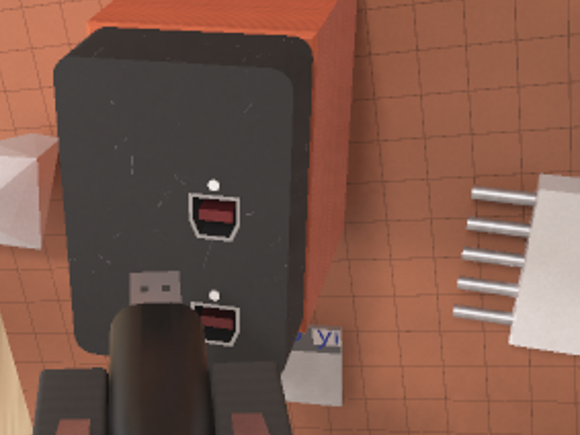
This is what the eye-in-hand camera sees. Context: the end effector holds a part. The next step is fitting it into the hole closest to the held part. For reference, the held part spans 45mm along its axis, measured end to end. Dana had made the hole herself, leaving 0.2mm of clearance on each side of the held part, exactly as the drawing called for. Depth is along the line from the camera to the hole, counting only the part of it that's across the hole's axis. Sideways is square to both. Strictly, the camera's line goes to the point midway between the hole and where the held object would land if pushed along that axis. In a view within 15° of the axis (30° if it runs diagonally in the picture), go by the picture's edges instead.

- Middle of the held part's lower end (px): (155, 290)
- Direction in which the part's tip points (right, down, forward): [0.01, -0.50, 0.86]
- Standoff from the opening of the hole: 26.6 mm
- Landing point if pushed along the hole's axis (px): (197, 221)

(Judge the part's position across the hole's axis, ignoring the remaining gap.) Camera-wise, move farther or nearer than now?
Nearer

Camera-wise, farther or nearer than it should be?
Farther

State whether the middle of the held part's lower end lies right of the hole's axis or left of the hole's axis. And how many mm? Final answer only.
Left, 2.2 mm

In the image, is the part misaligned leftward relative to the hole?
Yes
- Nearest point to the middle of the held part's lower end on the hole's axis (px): (173, 286)
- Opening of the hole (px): (214, 217)
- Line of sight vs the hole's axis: 30°

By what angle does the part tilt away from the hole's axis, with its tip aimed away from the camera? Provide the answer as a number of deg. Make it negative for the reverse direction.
8

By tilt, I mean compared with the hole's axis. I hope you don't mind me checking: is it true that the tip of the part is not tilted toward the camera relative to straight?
Yes

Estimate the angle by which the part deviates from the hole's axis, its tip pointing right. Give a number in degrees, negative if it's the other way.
-17
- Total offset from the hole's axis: 3.4 mm
